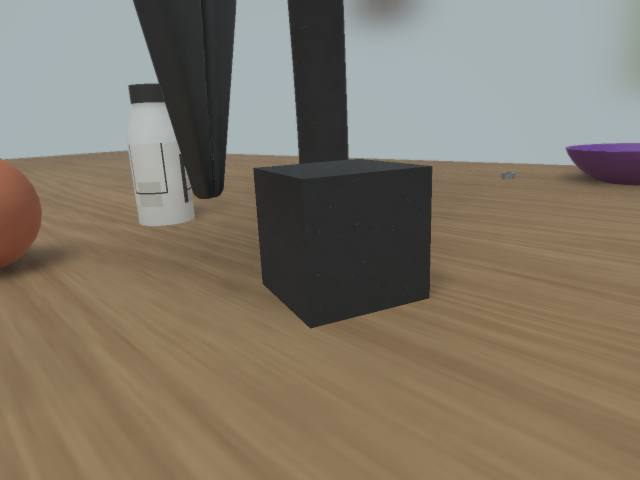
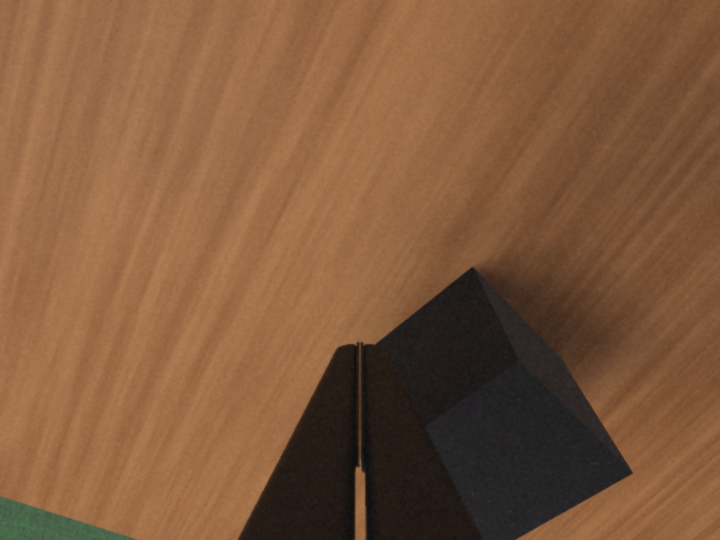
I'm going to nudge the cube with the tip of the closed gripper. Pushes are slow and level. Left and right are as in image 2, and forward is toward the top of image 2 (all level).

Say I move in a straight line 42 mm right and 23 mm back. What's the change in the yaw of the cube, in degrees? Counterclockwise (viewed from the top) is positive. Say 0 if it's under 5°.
-28

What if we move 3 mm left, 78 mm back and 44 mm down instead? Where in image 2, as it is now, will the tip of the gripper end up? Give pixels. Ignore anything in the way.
(353, 446)

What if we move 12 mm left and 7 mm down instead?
(314, 335)
